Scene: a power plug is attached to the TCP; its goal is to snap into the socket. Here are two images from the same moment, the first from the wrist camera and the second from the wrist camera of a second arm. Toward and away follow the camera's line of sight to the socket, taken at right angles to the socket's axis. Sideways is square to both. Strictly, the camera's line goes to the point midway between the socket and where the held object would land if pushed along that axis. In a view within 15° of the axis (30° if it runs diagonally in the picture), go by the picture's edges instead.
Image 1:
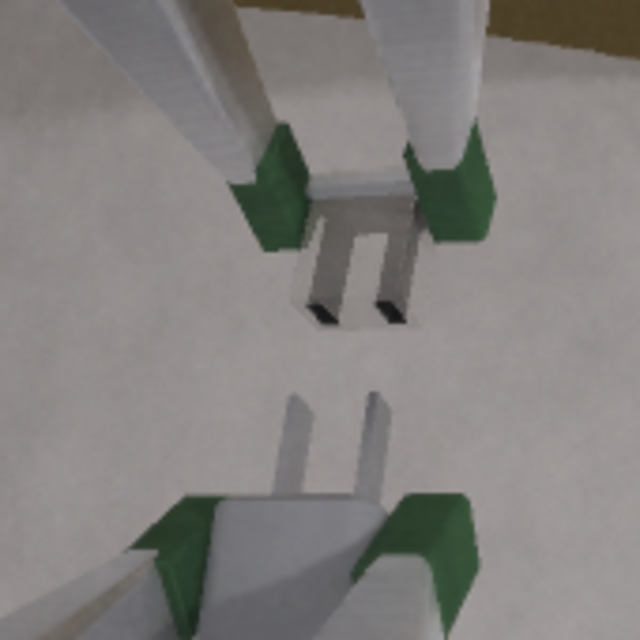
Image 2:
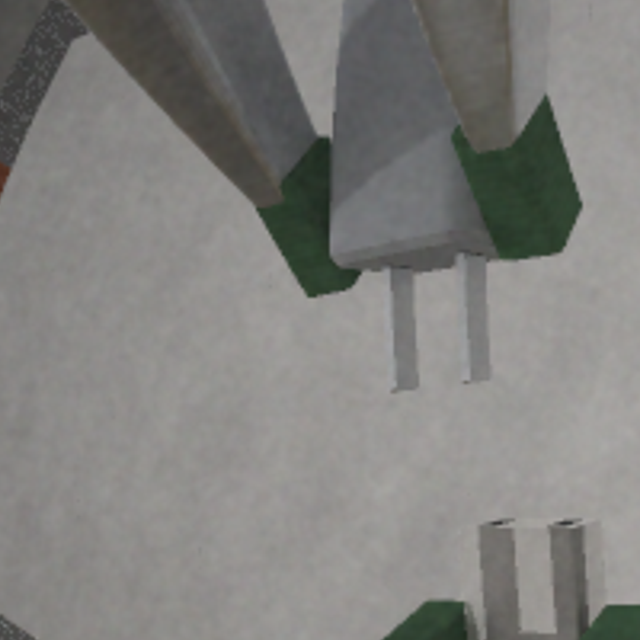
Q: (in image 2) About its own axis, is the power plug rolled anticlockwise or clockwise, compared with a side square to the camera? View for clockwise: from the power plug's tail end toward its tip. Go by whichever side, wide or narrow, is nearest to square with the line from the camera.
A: Clockwise
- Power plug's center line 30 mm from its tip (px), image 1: (313,603)
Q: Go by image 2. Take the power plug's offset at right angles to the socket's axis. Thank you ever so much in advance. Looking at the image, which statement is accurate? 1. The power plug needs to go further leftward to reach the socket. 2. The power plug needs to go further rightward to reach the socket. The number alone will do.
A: 2
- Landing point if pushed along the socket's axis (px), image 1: (364,269)
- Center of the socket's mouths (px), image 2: (530,523)
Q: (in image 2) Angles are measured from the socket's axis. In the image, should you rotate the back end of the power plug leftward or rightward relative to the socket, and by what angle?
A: Rightward, 4°
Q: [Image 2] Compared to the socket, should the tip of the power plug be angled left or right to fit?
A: Left.
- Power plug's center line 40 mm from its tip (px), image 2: (434,115)
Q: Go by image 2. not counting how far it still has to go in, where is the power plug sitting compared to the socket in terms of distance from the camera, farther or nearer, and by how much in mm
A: nearer, 9.7 mm
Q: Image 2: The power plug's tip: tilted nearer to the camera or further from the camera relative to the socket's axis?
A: Further
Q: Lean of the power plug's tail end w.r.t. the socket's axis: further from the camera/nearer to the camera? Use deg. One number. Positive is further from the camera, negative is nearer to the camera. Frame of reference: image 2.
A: -3
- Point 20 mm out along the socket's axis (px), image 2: (526,395)
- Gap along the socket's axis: 21.4 mm
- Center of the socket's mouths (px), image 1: (356,314)
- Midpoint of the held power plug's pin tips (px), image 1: (341,400)
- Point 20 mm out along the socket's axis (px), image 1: (337,426)
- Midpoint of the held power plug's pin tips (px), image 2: (439,386)
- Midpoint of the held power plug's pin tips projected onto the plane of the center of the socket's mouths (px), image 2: (445,535)
